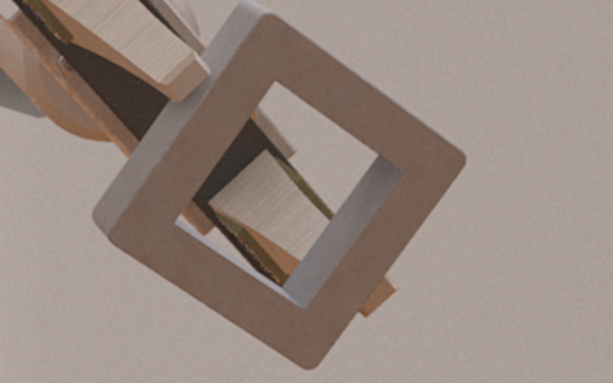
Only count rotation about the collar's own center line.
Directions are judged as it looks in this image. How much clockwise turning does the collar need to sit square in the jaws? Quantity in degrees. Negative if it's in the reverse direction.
13

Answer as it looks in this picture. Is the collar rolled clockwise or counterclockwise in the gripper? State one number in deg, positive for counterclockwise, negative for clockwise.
13

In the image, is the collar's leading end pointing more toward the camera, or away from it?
toward
